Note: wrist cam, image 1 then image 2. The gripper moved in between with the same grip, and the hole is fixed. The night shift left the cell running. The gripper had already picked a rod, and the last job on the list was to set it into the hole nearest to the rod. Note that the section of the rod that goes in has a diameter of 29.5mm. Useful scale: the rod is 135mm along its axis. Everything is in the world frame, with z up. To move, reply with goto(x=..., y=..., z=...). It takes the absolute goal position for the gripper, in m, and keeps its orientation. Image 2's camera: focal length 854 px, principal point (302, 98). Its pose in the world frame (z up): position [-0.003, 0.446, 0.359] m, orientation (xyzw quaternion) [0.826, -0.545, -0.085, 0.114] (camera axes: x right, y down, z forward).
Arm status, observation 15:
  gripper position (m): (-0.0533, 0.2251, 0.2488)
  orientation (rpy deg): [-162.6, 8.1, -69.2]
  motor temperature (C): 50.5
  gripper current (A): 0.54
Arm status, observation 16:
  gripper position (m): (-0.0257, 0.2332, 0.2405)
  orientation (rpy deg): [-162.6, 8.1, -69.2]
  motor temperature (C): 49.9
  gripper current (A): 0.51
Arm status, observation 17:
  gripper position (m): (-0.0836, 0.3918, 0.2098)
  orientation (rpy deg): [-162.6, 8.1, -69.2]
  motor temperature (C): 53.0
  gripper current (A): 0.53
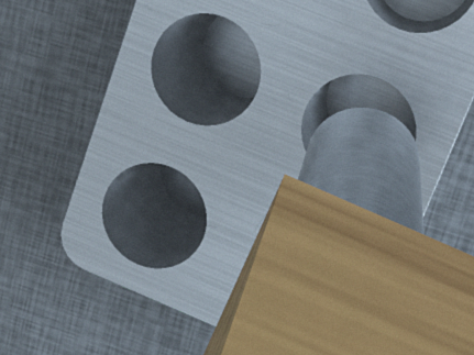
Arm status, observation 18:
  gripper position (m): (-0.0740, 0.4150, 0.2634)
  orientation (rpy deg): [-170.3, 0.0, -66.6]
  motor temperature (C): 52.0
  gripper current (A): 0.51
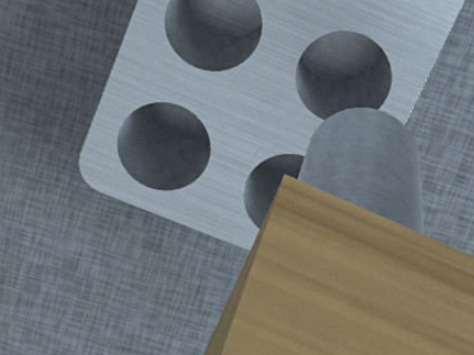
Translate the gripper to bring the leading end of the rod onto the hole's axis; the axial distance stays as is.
goto(x=-0.0759, y=0.4166, z=0.2634)
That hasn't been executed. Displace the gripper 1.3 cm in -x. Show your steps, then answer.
Now at (-0.0740, 0.4150, 0.2634)
Move by (-0.0130, 0.0000, 0.0000)
x: -0.0740 - 0.0130 = -0.0870
y: 0.4150 + 0.0000 = 0.4150
z: 0.2634 + 0.0000 = 0.2634
Answer: goto(x=-0.0870, y=0.4150, z=0.2634)
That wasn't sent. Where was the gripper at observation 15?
(-0.0533, 0.2251, 0.2488)
